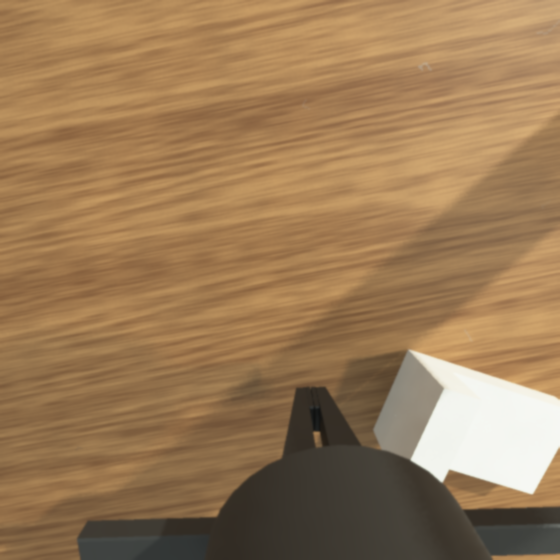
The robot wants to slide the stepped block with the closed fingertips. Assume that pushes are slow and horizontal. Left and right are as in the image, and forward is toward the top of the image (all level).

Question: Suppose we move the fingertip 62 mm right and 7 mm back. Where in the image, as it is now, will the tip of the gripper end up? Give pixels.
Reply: (450, 411)

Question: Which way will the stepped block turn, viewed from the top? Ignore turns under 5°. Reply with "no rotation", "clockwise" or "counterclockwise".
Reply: clockwise
